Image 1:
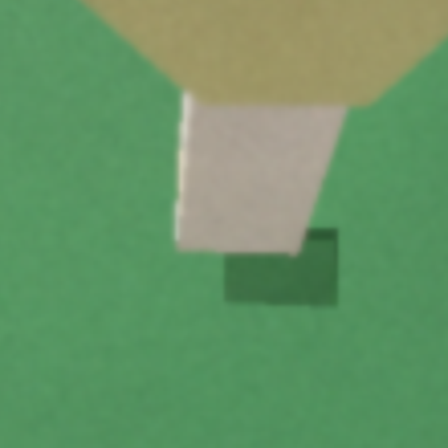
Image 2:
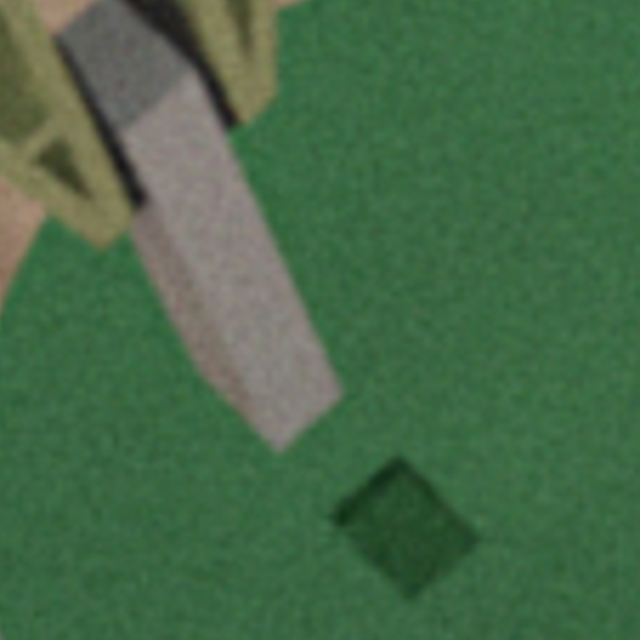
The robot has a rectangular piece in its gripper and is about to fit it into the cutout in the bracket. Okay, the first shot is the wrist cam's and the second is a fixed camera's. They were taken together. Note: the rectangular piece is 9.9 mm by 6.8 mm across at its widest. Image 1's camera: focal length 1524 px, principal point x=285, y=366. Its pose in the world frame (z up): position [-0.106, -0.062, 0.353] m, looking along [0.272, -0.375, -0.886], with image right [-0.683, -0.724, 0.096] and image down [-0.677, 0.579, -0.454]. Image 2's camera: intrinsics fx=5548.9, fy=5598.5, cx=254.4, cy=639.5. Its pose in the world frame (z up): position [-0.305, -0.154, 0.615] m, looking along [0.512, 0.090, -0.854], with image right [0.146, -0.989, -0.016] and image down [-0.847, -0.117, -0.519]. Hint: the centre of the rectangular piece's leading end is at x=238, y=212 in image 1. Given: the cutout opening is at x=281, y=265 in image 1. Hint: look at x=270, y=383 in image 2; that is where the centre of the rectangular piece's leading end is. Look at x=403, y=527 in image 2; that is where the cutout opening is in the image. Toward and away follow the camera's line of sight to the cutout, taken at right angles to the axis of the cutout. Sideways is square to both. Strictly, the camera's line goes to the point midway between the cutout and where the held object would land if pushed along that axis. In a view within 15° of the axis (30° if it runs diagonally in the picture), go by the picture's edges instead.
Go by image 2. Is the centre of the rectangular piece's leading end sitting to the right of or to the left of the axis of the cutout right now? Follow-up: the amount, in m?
left, 0.0048 m

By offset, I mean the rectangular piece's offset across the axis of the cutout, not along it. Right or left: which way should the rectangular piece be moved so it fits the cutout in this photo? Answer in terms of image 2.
right

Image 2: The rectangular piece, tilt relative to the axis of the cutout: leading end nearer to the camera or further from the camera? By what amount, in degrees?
0 degrees

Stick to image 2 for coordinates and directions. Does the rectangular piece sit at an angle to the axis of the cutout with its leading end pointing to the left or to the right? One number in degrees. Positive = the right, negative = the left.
0

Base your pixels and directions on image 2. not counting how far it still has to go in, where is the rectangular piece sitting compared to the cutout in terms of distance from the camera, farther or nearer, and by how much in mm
farther, 4.6 mm

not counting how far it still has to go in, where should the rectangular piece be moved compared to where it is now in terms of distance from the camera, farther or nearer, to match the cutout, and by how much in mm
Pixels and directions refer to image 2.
nearer, 4.6 mm
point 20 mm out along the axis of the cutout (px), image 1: x=302, y=198
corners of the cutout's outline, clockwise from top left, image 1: x=226, y=222, x=338, y=228, x=337, y=307, x=223, y=302
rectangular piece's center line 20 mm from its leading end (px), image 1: x=256, y=119
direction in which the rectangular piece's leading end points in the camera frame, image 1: [-0.09, 0.23, 0.97]
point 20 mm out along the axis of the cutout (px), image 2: x=358, y=429
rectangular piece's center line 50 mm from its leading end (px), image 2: x=129, y=89
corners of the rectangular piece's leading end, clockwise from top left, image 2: x=199, y=371, x=262, y=315, x=341, y=394, x=278, y=451
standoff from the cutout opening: 0.0249 m
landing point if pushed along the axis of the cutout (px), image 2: x=330, y=507
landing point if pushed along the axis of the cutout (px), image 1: x=222, y=294

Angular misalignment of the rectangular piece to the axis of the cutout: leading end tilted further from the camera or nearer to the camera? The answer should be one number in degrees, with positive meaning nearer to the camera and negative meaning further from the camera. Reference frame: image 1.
0

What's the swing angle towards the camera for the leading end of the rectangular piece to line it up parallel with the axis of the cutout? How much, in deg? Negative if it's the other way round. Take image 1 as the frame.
0
